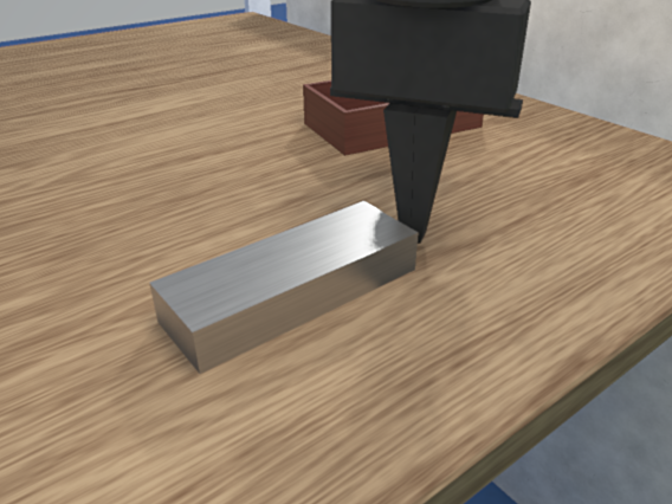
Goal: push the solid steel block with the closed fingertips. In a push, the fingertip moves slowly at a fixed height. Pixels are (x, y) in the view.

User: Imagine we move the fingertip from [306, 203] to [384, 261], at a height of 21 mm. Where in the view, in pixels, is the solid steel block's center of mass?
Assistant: [293, 275]

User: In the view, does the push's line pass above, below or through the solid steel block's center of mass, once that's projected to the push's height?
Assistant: Above it

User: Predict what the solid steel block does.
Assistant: It slides, and turns clockwise by about 40° (seen from above).
